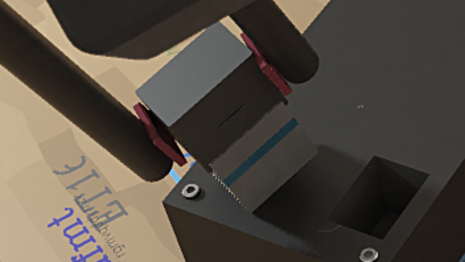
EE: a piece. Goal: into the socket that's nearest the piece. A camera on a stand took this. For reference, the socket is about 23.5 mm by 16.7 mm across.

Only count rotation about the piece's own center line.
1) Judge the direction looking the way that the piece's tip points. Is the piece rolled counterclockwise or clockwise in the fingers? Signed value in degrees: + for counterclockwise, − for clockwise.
13
